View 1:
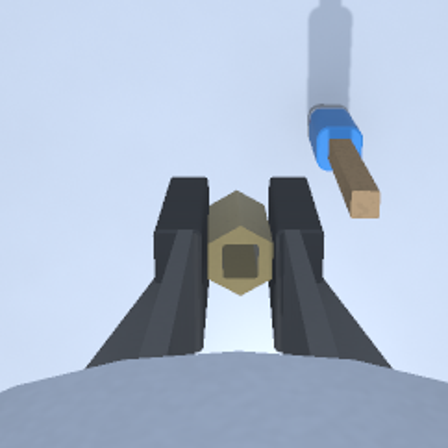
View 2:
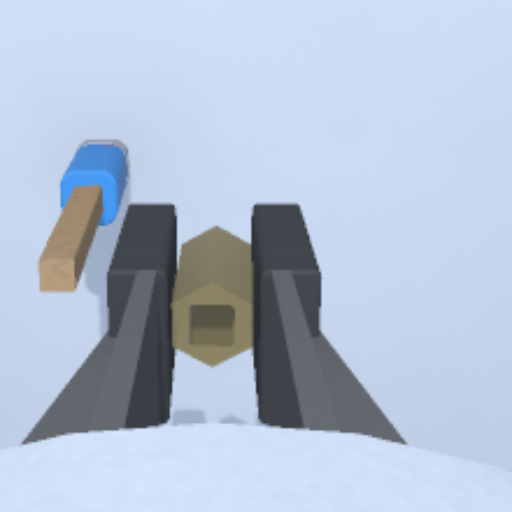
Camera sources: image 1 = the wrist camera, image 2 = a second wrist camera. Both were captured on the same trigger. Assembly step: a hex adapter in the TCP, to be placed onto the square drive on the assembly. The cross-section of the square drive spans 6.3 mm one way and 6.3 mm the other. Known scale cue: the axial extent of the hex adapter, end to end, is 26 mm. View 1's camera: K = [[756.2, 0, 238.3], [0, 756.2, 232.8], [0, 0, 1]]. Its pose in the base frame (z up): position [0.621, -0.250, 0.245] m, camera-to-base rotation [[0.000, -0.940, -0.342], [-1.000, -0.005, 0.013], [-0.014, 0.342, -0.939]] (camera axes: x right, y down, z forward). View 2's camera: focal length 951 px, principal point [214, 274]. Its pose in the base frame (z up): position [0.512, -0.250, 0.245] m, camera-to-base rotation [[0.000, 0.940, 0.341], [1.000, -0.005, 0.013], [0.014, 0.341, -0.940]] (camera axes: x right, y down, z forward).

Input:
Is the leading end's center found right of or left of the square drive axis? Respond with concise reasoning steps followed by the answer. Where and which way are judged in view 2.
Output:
Leading end at [216, 262], square drive at [57, 275]
Gap along the axis ≈ 2.0 mm
Pushed straight on, it lands at [216, 258]
Its miss has a component of 153.6 px right
Scale that way ≈ 5.66 px/mm
Offset = 153.6 / 5.66 = 27.1 mm
=> Right
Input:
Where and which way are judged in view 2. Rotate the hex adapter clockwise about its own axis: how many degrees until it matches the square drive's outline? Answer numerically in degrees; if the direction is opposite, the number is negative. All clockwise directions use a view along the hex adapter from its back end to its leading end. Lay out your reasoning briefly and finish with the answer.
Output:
Across its leading end, its midline runs from [182, 262] to [251, 263]
Matched to the square drive, that would run from [182, 262] to [251, 263]
So it's rolled about 0°
=> 0
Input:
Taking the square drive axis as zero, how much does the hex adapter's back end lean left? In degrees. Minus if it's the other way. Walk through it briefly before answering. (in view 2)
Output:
Leading end at [216, 262]
20 mm back along its center line: [213, 309]
If it were straight, that would be at [218, 305]
The difference has a component of 4.7 px left
At about 6.41 px/mm, that's 4.7 / 6.41 = 0.7 mm
Its back end leans asin(0.7 / 20) = 2° that way, so its leading end points right
=> 2
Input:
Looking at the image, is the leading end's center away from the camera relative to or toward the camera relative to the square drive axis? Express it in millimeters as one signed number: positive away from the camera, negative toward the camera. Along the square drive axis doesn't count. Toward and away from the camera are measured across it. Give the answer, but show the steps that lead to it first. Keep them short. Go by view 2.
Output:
View 2: leading end at [216, 262], square drive at [57, 275]
View 1: leading end at [236, 220], square drive at [365, 204]
Let g be the gap along the axis, d the offset away from view 2's camera, and s the offset to the right in view 2
s ≈ 27.2 mm
In view 2 it looks -12.5 mm out along the axis: 0.37 g + 0.91 d - 0.2 s = -12.5
In view 1 it looks -8.7 mm out along the axis: 0.34 g - 0.74 d - 0.58 s = -8.7
Solving: g = 2.1 mm, d = -8.6 mm
=> -8.6
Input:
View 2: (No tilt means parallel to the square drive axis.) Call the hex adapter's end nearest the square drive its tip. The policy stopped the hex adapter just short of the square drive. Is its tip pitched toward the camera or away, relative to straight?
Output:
Its tip is pitched toward the camera.
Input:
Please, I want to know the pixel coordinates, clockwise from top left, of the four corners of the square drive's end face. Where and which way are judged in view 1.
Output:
[351, 191], [380, 191], [379, 218], [350, 218]
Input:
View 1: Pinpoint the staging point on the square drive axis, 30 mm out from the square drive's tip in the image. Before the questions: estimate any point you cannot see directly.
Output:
[389, 255]
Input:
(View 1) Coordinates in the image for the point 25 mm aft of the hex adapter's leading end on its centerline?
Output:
[240, 259]
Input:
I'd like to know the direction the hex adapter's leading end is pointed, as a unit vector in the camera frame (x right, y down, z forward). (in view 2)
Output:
[0.03, -0.37, 0.93]
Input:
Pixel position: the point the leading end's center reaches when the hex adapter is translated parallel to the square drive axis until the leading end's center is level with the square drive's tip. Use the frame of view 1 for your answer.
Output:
[236, 217]
